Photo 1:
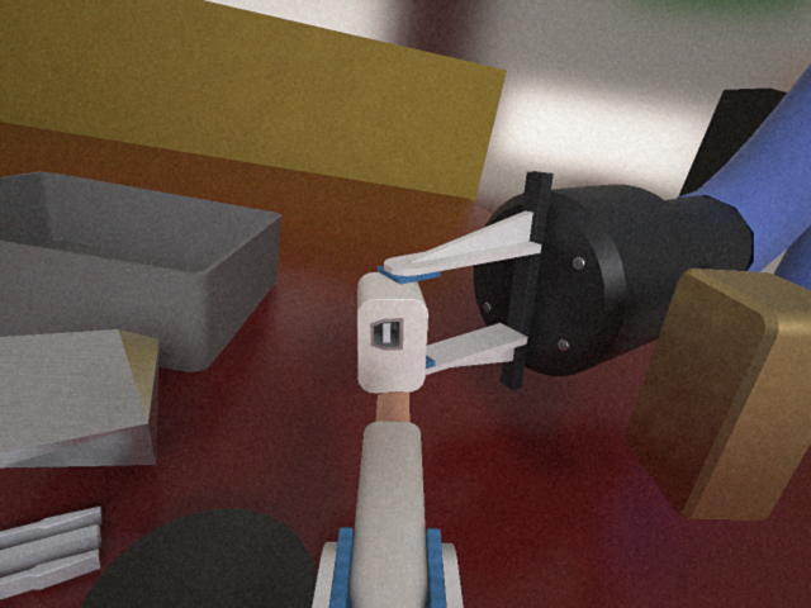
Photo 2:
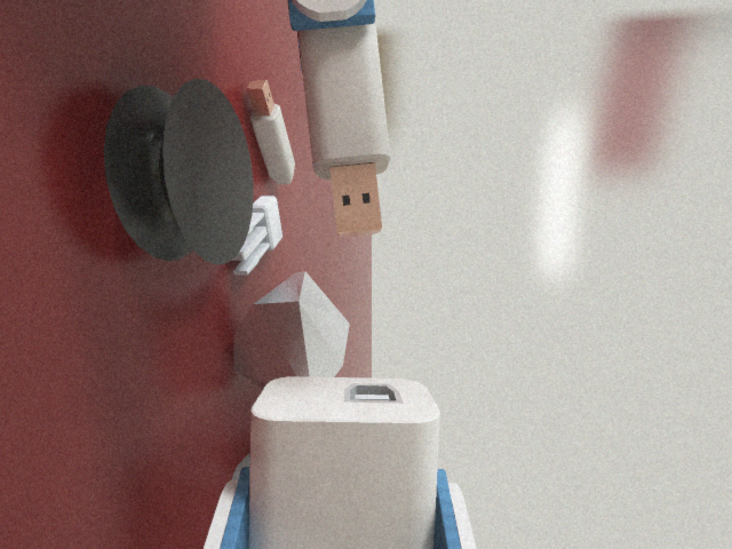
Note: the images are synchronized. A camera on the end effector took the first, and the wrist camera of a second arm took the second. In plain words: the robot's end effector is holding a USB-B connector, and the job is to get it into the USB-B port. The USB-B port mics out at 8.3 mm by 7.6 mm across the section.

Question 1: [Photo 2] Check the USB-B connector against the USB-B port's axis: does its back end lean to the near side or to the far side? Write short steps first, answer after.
If it were straight, the USB-B connector would be seen about 92° from end-on
It's seen about 97° from end-on
Its back end leans 97 - 92 = 5° to the far side, so its tip points to the near side
Answer: far side
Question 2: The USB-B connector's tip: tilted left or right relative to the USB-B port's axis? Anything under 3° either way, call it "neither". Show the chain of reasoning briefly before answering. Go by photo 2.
Tip at (359, 234)
30 mm back along its center line: (341, 73)
If it were straight, that would be at (365, 66)
The difference has a component of 23.8 px left
At about 5.46 px/mm, that's 23.8 / 5.46 = 4.4 mm
Its back end leans asin(4.4 / 30) = 8° that way, so its tip points right
Answer: right
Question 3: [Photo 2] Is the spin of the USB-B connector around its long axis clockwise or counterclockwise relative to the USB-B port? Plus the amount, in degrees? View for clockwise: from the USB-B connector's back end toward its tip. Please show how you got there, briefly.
Across its tip, its midline runs from (337, 236) to (380, 231)
Matched to the USB-B port, that would run from (337, 236) to (380, 231)
So it's rolled about 0°
Answer: 0°
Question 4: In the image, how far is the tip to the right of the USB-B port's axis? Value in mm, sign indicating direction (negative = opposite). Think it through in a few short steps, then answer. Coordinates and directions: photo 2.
Tip at (359, 234), USB-B port at (372, 392)
Gap along the axis ≈ 29.8 mm
Pushed straight in, it lands at (354, 392)
Its miss has a component of 17.9 px left
Scale that way ≈ 5.28 px/mm
Offset = 17.9 / 5.28 = 3.4 mm
Answer: -3.4
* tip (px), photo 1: (393, 403)
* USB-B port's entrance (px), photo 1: (386, 334)
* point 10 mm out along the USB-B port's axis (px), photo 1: (388, 350)
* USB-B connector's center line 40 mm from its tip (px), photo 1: (388, 583)
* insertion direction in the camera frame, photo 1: [-0.09, -0.38, 0.92]
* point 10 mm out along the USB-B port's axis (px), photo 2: (374, 340)
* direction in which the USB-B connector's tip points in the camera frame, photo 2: [0.11, 0.99, -0.02]
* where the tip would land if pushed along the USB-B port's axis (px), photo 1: (386, 344)
